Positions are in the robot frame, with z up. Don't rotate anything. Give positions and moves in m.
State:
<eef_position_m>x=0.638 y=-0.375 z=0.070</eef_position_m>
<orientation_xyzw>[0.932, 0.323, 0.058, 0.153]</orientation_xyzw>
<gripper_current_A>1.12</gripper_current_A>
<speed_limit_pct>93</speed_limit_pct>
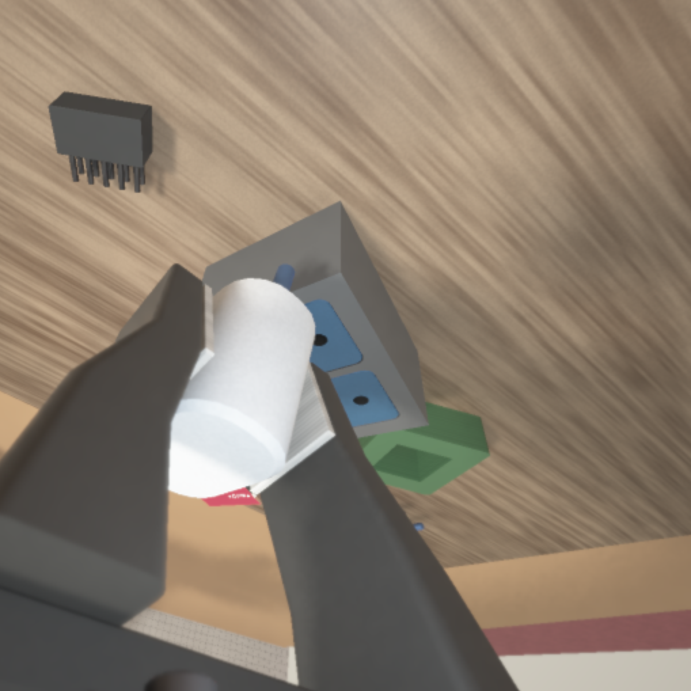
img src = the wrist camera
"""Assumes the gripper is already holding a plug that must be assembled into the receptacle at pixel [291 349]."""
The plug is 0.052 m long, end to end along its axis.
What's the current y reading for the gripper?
-0.375

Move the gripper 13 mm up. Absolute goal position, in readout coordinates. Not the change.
x=0.638 y=-0.375 z=0.083

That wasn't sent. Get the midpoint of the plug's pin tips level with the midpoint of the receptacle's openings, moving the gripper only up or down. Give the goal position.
x=0.638 y=-0.375 z=0.061
